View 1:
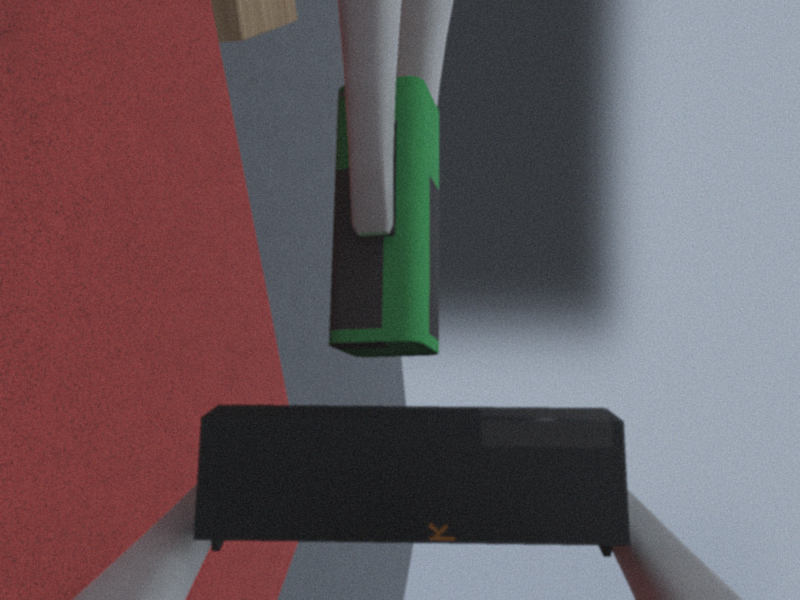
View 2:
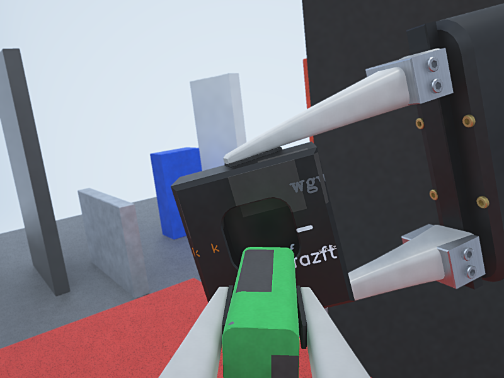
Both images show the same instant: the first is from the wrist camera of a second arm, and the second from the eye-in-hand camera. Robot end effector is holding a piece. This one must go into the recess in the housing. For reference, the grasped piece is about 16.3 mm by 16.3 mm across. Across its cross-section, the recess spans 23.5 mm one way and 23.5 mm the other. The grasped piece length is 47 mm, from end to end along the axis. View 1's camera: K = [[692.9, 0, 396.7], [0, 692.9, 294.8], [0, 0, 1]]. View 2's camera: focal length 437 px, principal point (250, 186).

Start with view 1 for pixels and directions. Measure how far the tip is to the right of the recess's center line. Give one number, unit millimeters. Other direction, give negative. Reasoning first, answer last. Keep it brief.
Tip at (385, 350), recess at (434, 410)
Gap along the axis ≈ 10.1 mm
Pushed straight in, it lands at (384, 409)
Its miss has a component of 49.8 px left
Scale that way ≈ 5.93 px/mm
Offset = 49.8 / 5.93 = 8.4 mm
Final answer: -8.4

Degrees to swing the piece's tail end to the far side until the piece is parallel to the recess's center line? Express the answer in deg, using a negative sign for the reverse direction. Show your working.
Tip at (385, 350)
10 mm back along its center line: (386, 293)
If it were straight, that would be at (386, 292)
The difference has a component of 0.5 px to the far side
At about 1.11 px/mm, that's 0.5 / 1.11 = 0.5 mm
Its tail end leans asin(0.5 / 10) = 3° that way, so its tip points to the near side
Final answer: -3

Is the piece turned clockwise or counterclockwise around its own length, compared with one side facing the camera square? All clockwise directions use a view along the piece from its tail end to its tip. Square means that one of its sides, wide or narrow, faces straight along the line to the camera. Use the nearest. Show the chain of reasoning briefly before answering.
Across its tip, its midline runs from (340, 351) to (431, 348)
Square to the camera, that would run from (337, 349) to (432, 350)
So it's rolled about 17° clockwise
Final answer: clockwise

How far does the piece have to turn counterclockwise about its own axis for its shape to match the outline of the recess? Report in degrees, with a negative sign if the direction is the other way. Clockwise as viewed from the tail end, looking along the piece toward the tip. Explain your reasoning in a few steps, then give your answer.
Across its tip, its midline runs from (340, 351) to (431, 348)
Matched to the recess, that would run from (338, 349) to (432, 350)
So it's rolled about 15° clockwise
Final answer: 15

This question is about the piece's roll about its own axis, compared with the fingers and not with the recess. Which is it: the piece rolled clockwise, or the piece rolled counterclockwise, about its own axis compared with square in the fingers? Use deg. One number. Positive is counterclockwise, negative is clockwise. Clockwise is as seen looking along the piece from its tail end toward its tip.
0
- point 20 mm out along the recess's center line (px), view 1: (434, 293)
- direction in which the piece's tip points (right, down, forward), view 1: [-0.01, 0.97, -0.23]
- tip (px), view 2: (268, 271)
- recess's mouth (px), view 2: (261, 236)
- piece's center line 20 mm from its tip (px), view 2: (265, 301)
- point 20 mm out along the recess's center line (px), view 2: (260, 259)
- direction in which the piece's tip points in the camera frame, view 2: [0.07, -0.22, 0.97]
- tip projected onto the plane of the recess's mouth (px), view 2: (267, 259)

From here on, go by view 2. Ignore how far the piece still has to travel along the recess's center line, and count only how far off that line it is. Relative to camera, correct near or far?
Near

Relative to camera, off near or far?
Far
